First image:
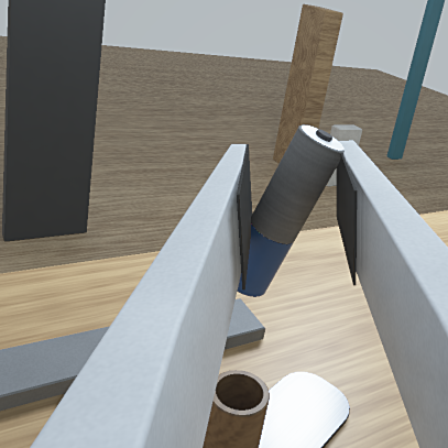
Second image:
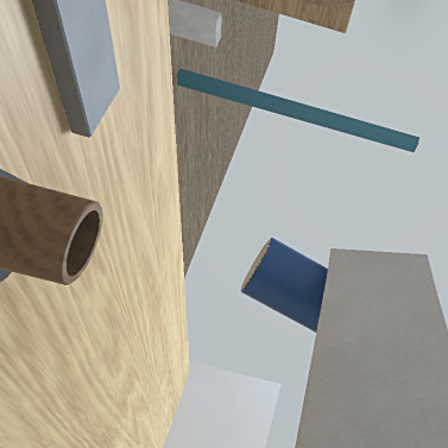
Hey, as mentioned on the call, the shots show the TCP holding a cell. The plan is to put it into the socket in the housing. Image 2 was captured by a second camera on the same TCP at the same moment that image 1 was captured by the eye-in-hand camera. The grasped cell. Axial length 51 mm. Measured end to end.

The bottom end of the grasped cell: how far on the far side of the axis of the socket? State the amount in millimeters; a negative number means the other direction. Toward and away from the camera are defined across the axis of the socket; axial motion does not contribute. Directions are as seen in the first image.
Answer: 2
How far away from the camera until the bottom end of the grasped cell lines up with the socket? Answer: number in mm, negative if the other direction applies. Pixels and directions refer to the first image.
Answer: -2
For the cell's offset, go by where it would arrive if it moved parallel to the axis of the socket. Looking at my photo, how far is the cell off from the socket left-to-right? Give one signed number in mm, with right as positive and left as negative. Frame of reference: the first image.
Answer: -5 mm
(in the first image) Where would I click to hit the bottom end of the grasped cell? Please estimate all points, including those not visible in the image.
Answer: [244, 281]
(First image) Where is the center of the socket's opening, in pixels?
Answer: [239, 391]
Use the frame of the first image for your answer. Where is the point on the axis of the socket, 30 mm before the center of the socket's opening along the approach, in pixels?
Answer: [255, 311]
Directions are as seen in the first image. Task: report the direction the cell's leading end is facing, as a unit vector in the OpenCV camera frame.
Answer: [-0.45, 0.85, 0.28]
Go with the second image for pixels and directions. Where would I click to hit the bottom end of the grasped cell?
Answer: [255, 263]
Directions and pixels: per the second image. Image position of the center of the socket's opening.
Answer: [83, 243]
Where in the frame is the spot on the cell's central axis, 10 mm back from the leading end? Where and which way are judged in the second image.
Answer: [292, 284]
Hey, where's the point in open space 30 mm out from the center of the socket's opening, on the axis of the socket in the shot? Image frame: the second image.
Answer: [213, 276]
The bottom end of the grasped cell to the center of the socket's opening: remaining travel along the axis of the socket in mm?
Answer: 39 mm
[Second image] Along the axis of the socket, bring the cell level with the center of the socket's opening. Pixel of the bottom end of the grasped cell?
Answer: [90, 220]
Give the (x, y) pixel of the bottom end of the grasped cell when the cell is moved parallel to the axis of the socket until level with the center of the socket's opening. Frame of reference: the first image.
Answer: [224, 384]
